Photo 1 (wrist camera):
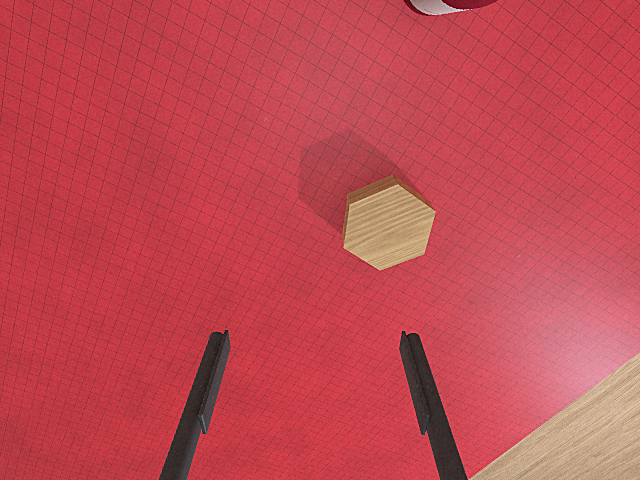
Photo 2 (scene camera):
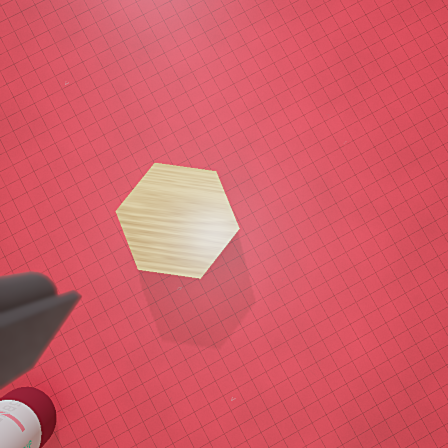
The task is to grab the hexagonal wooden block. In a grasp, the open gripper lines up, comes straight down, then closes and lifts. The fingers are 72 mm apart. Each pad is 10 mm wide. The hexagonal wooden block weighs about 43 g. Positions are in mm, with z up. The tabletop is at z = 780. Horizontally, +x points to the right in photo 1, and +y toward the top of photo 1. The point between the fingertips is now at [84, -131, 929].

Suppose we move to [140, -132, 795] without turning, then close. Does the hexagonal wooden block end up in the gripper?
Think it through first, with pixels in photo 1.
Open fingertips: [343, 208] and [439, 209]
Their height above the table: 15 mm
Way in: clear.
The fingers overlap it by 6 mm from their tips.
Width at the pads: 63 mm
Once gripped, the pads press on it head-on.
Weight: about 43 g
Center of mass: [386, 224], 15 mm horizontally from the middle of where it's gripped
The pads can hold that.
Answer: Yes.
